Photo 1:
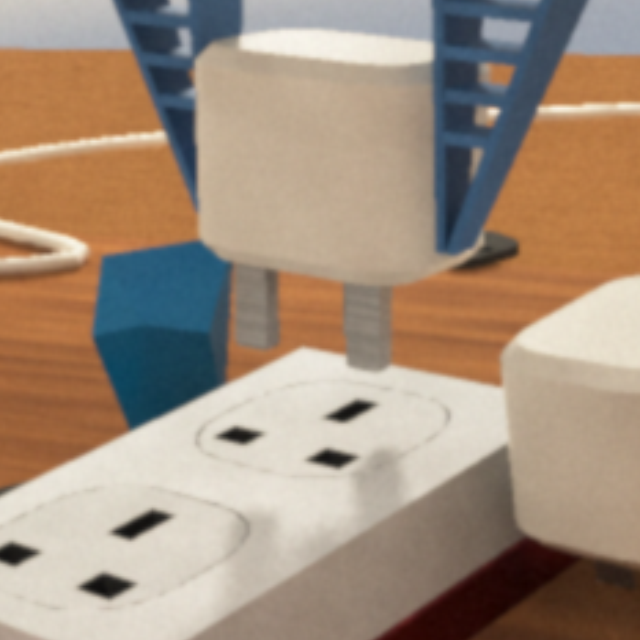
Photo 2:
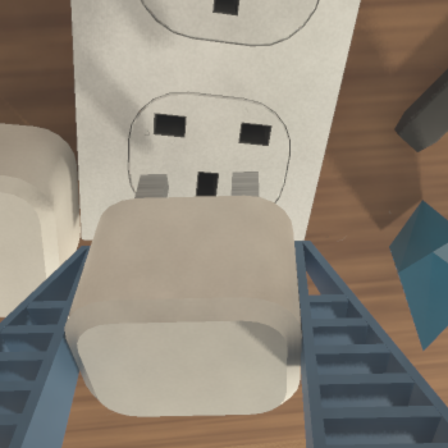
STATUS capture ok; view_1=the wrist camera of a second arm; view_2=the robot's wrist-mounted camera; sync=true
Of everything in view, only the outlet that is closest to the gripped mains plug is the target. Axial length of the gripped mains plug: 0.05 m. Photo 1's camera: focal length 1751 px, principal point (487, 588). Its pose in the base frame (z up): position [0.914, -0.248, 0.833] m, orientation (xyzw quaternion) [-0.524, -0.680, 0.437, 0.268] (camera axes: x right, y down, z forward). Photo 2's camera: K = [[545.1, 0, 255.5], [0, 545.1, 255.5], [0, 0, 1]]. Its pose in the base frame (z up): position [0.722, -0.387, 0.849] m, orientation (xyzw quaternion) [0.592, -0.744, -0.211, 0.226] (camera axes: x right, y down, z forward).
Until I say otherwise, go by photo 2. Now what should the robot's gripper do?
Tilt the gripped mains plug's back end 4 degrees to the right and 8 degrees toward the viewer, pivoting on its tip. Twist it 10 degrees clockwise, as seen from its back end. Move the gripped mains plug 1.7 mm to the right and 6.5 mm toward the viewer. Then push it straight in.
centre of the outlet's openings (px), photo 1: (322, 426)
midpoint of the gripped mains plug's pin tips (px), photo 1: (341, 344)
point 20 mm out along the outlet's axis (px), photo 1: (306, 317)
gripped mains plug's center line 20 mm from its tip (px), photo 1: (342, 228)
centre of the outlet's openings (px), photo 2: (209, 163)
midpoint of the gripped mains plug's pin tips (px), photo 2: (204, 209)
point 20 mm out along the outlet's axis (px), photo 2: (210, 200)
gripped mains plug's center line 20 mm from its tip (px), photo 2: (198, 264)
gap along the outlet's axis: 13.0 mm
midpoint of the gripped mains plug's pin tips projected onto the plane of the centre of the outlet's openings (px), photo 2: (203, 185)
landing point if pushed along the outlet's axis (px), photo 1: (351, 413)
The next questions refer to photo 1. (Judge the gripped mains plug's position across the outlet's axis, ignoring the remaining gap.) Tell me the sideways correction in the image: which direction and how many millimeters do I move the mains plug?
Left, 5.4 mm
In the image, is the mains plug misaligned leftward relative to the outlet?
No
